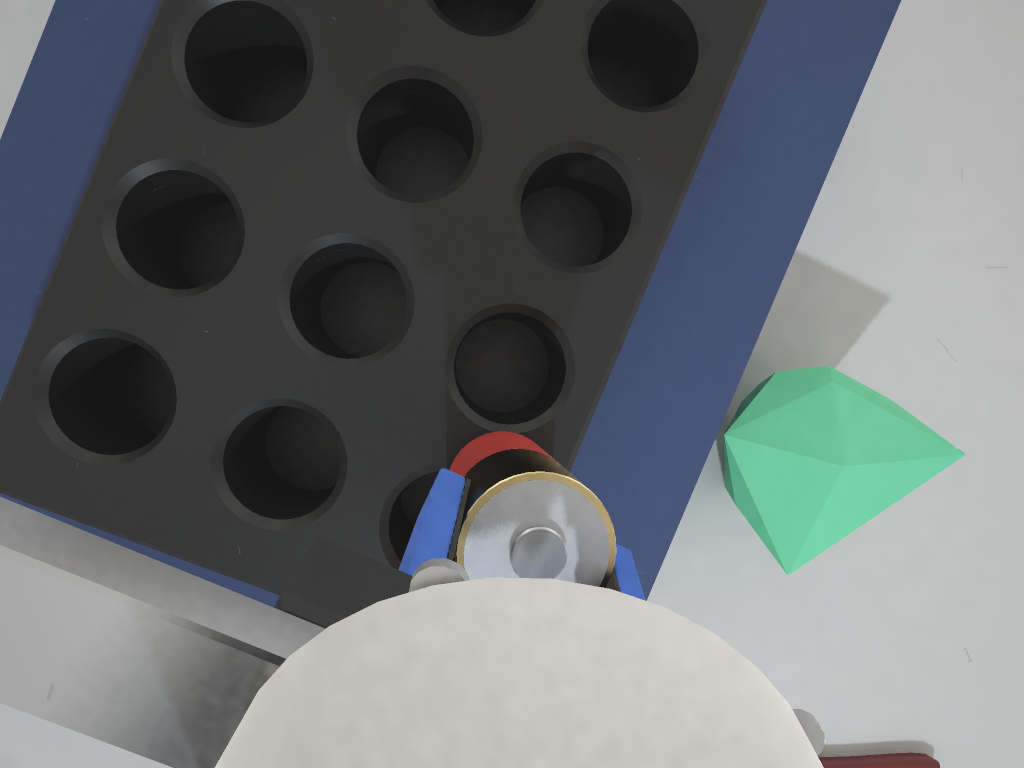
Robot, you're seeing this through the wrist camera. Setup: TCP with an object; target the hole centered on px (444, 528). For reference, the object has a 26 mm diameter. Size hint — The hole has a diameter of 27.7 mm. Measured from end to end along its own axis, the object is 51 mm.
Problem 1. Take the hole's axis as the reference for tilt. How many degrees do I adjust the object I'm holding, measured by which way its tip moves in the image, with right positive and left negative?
3°

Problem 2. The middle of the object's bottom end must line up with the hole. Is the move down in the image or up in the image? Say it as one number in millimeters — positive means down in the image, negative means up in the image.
+11.1

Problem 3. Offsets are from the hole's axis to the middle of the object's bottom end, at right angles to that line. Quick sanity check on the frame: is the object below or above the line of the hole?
Above
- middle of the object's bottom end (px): (501, 485)
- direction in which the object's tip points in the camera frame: [-0.13, -0.05, 0.99]
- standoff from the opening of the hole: 2.9 mm
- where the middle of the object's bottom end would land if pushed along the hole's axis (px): (500, 482)
